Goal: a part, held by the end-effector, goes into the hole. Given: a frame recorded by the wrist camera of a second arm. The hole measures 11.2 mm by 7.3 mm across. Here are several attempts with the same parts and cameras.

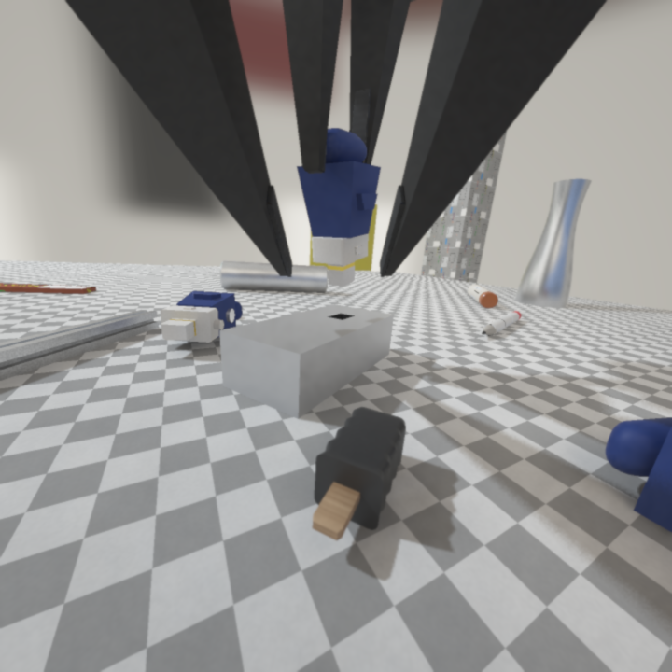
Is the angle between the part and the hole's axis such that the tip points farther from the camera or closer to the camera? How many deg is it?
Farther, 9°
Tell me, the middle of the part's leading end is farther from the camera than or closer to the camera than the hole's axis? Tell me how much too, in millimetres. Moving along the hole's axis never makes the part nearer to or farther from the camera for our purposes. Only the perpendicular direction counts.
Closer, 1.5 mm
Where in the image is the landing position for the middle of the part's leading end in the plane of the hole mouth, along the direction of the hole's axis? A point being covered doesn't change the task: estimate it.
(339, 316)
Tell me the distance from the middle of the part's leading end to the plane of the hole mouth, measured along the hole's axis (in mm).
15.4 mm

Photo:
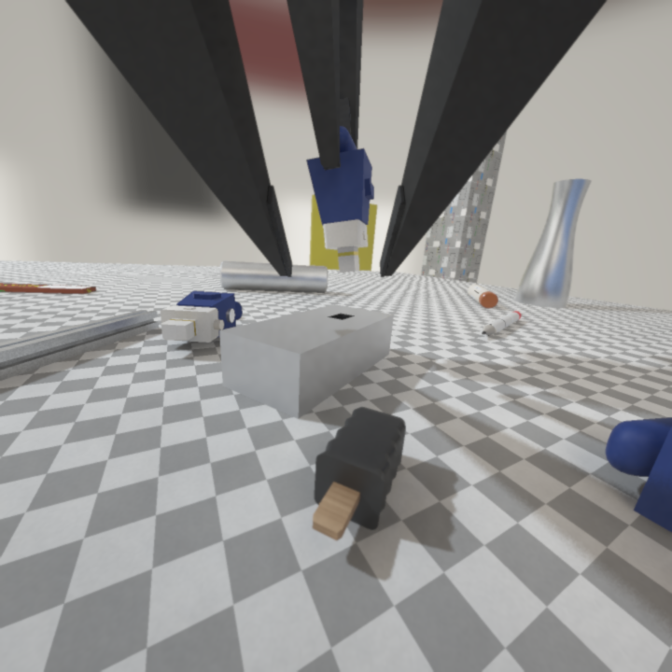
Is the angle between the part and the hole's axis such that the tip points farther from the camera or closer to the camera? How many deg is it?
Closer, 2°
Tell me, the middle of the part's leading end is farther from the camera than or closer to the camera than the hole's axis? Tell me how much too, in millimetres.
Farther, 4.7 mm
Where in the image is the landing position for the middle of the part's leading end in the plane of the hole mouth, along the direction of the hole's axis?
(346, 314)
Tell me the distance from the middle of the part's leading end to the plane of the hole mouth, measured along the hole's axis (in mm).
20.2 mm

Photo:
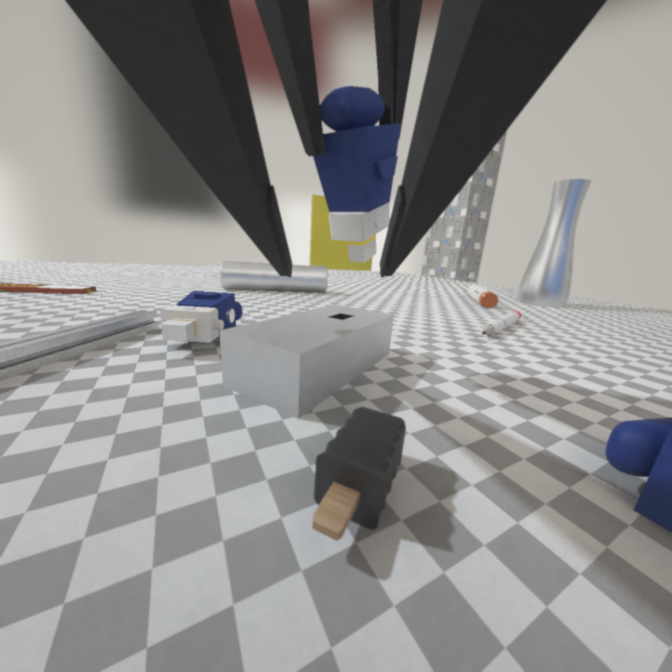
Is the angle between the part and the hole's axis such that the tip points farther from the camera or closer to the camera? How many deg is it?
Farther, 18°
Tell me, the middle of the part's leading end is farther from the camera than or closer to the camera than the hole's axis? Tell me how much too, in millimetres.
Closer, 2.6 mm
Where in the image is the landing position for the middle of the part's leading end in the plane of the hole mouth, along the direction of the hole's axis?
(358, 318)
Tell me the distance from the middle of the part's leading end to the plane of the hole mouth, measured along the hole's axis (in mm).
26.9 mm

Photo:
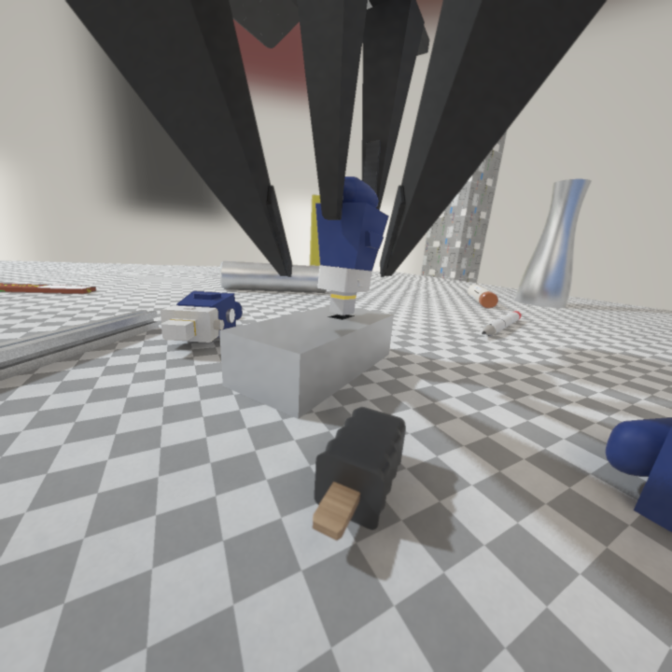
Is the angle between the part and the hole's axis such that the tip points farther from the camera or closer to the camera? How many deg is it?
Closer, 3°
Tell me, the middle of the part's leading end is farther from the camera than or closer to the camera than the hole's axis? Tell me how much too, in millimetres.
Closer, 0.1 mm
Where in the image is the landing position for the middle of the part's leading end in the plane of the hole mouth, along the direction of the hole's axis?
(341, 316)
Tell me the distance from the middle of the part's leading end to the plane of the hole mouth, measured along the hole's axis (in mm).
1.7 mm
